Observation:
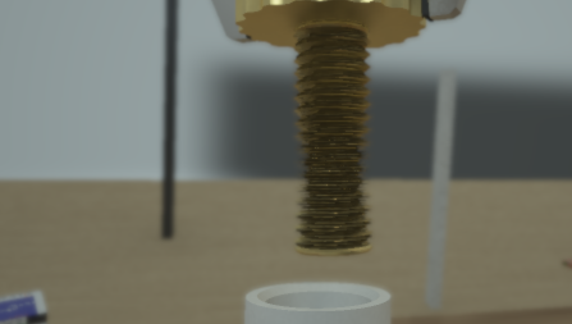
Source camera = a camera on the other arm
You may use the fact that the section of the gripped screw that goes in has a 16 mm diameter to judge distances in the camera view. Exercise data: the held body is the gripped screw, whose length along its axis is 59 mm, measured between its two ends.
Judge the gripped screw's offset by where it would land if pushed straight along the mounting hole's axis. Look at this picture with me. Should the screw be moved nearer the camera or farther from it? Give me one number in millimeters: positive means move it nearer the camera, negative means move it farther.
+18 mm
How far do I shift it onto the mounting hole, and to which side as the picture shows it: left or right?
2 mm to the left
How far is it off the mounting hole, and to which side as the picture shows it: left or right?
2 mm to the right
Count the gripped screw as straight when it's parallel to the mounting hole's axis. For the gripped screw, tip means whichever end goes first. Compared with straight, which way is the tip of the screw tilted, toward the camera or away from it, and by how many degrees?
Away from the camera, 2°
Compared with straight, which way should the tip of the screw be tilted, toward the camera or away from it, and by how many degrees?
Toward the camera, 2°
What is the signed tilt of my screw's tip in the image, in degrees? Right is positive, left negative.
2°
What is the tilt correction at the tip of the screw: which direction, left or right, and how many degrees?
Left, 2°
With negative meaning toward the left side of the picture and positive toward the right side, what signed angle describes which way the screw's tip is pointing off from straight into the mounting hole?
+2°
